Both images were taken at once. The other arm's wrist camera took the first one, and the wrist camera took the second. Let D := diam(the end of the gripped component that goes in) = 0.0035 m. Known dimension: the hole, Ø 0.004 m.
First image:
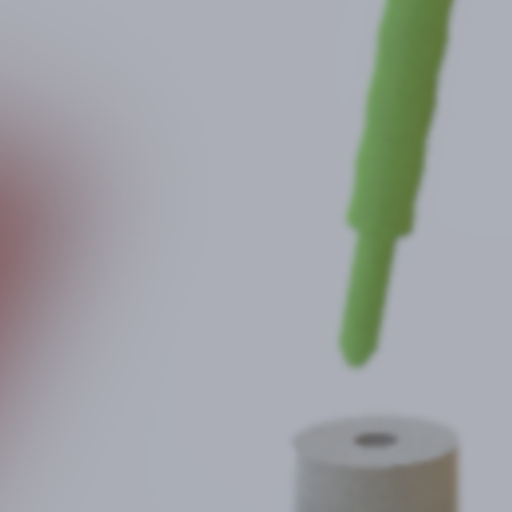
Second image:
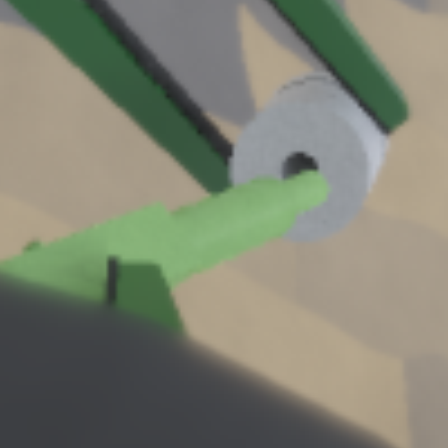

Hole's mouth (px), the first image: (375, 440)
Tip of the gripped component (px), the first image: (354, 364)
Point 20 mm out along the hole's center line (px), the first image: (374, 214)
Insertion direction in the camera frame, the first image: [0.00, 0.99, 0.12]
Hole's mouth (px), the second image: (299, 171)
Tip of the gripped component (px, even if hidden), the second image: (318, 185)
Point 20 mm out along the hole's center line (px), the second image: (274, 211)
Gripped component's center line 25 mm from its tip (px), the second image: (218, 228)
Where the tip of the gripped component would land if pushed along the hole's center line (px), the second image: (325, 173)
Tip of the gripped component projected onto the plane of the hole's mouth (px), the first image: (355, 433)
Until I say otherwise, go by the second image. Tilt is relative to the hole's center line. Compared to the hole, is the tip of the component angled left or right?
Right.
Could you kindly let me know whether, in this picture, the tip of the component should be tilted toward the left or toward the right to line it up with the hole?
The tip should be tilted toward the left.
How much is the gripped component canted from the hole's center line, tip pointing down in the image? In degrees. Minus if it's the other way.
1
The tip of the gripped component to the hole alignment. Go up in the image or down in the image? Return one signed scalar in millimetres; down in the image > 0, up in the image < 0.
-0.1
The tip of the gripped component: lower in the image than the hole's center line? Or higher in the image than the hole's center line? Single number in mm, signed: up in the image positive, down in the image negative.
-0.1
